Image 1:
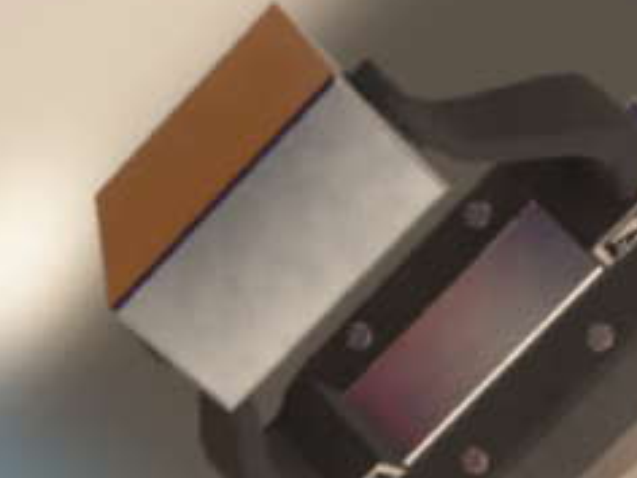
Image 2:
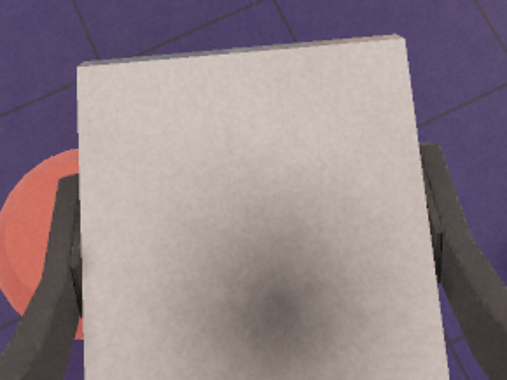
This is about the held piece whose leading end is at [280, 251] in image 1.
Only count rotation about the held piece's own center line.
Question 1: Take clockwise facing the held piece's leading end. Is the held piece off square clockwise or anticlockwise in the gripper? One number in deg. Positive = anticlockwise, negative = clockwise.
-1
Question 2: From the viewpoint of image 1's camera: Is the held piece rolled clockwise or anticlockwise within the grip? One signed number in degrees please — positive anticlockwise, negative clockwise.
-1
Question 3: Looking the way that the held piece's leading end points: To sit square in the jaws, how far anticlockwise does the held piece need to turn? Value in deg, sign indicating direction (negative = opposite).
-1
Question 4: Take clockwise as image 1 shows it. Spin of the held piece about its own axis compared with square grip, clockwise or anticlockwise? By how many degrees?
clockwise, 1°
